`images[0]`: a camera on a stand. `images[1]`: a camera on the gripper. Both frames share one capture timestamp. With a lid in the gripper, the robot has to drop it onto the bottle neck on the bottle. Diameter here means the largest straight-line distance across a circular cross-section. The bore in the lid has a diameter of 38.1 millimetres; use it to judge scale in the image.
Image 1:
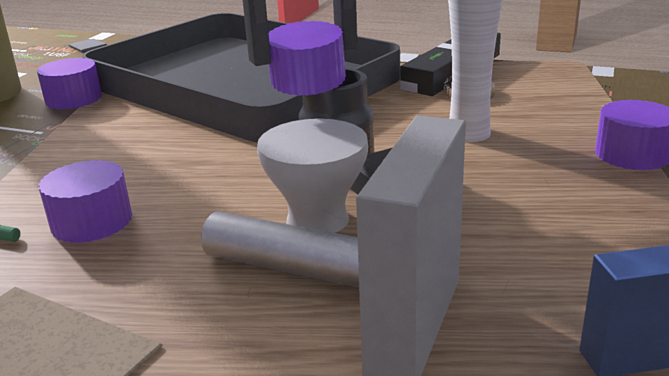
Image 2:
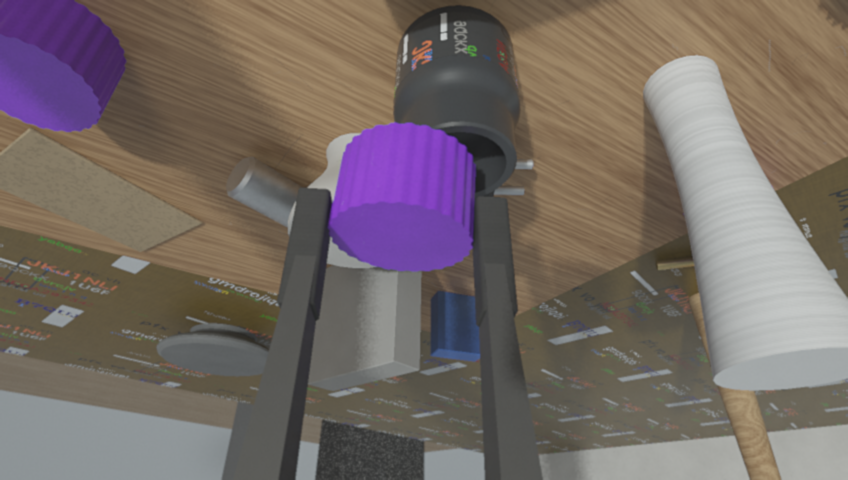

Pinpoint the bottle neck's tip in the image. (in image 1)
[334, 77]
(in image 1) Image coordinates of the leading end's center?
[308, 78]
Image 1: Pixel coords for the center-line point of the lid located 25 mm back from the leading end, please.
[303, 36]
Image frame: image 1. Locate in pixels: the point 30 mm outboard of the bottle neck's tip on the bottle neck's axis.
[331, 25]
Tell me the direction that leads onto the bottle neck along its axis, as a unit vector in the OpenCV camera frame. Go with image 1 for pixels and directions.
[0.05, 0.88, 0.47]
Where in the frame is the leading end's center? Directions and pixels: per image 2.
[408, 168]
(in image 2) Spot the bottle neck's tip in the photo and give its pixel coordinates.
[458, 166]
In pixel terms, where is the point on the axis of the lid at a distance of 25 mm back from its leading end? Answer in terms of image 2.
[400, 238]
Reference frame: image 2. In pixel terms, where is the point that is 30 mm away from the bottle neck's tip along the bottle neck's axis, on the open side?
[460, 246]
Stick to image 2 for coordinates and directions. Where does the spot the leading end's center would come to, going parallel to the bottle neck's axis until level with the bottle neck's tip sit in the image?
[409, 163]
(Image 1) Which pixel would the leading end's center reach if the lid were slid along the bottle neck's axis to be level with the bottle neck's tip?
[308, 82]
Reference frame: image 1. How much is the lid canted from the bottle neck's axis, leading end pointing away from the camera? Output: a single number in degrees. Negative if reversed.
5
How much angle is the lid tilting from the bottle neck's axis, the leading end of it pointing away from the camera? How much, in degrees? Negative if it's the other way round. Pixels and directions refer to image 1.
5
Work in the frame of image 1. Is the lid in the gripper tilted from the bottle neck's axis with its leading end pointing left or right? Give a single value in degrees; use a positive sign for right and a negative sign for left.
2
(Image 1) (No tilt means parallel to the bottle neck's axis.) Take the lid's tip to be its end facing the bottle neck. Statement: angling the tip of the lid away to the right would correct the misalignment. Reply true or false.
false
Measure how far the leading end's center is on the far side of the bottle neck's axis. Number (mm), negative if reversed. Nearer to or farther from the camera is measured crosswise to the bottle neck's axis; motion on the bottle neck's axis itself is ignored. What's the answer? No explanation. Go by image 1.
-5.7
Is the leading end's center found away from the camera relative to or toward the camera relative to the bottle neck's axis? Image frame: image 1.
Toward
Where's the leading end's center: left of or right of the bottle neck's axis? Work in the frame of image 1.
Left
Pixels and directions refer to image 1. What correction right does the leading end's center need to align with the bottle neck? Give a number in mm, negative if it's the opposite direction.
14.6
